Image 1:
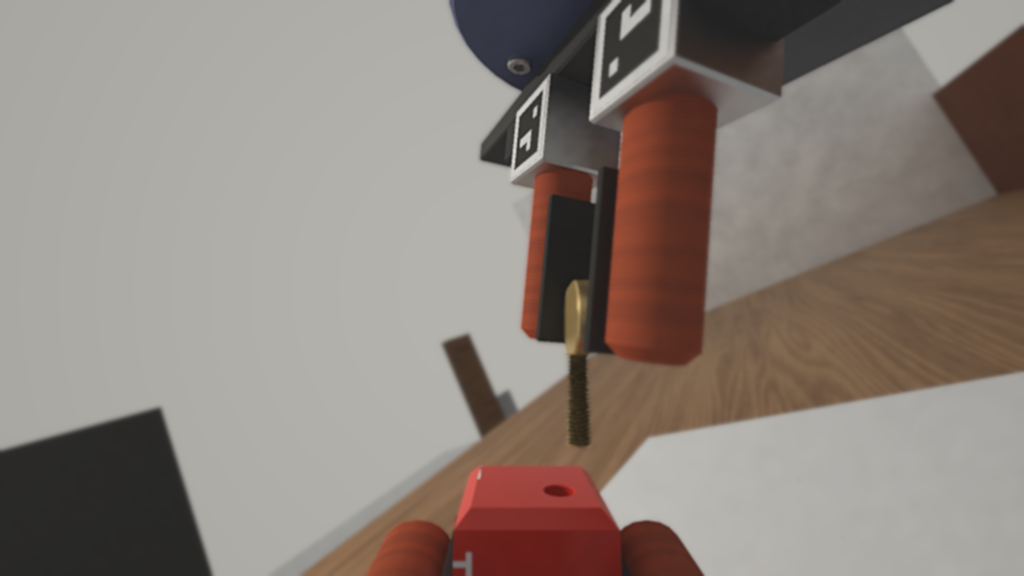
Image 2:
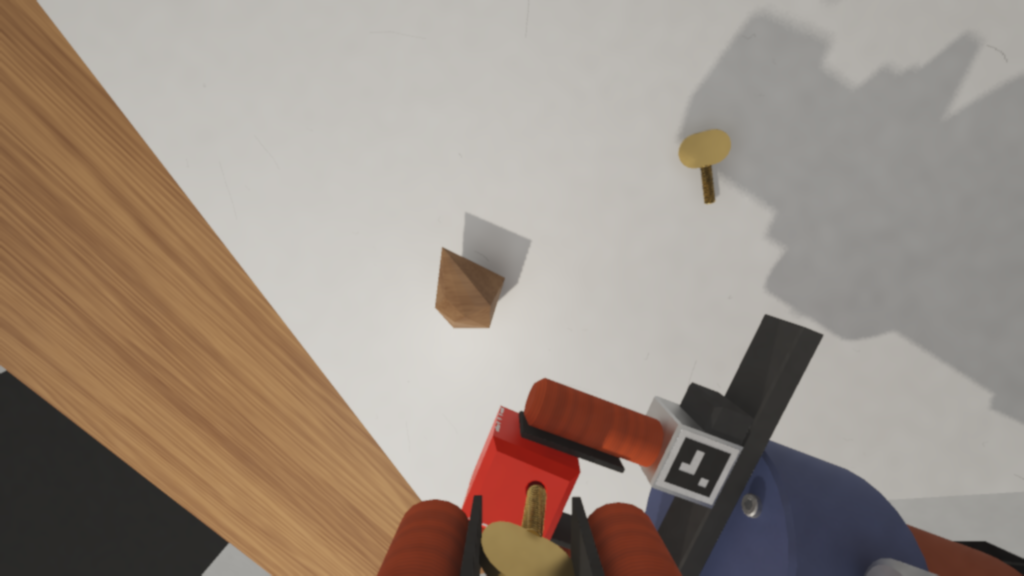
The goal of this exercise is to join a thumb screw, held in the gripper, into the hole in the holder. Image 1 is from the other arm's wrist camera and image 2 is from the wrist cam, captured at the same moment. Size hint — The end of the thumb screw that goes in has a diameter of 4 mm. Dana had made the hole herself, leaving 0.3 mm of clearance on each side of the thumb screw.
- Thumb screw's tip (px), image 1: (578, 445)
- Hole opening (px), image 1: (558, 490)
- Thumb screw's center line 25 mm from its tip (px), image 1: (576, 286)
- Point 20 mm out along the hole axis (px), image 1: (557, 355)
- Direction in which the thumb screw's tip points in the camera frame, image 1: [-0.02, 0.98, -0.19]
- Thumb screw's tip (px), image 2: (537, 493)
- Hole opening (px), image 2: (535, 490)
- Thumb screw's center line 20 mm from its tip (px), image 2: (527, 565)
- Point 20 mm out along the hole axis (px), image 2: (533, 560)
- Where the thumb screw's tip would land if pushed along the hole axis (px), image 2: (537, 476)
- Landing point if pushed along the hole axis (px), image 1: (579, 488)
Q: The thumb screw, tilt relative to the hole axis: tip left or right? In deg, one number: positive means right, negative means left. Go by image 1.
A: 0
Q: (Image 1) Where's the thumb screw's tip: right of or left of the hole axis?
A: Right
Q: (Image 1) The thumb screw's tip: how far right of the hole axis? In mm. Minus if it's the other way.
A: 3.1
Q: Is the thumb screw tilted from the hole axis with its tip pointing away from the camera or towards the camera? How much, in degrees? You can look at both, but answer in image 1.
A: Towards, 4°
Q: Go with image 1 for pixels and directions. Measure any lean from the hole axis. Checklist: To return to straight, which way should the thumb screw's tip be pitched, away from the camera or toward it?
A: The tip should be pitched 4° away from the camera.
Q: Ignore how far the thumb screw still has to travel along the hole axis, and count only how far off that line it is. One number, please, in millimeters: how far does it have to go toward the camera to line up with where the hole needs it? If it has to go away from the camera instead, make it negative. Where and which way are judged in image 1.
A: +1.4 mm
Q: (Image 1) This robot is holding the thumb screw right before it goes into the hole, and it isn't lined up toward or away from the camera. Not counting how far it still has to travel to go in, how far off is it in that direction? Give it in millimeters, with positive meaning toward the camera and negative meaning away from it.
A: -1.4 mm
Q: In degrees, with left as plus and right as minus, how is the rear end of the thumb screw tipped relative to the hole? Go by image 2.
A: +4°
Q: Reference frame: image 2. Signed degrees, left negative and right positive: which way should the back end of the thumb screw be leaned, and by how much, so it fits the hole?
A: +4°
